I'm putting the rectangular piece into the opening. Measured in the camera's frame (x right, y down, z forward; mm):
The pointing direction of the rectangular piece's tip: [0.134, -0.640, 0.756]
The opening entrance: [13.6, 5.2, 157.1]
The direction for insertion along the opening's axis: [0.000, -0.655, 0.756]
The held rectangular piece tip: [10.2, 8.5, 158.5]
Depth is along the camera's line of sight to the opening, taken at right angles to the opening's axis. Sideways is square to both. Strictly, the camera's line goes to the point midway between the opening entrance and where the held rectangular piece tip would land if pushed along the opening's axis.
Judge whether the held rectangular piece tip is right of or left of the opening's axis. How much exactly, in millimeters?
4 mm left
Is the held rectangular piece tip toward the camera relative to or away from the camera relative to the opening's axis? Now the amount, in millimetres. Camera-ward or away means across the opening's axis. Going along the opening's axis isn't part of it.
3 mm away
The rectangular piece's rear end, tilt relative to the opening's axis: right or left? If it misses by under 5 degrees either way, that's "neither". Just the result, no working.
Left
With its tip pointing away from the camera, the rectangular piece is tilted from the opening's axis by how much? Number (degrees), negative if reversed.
1
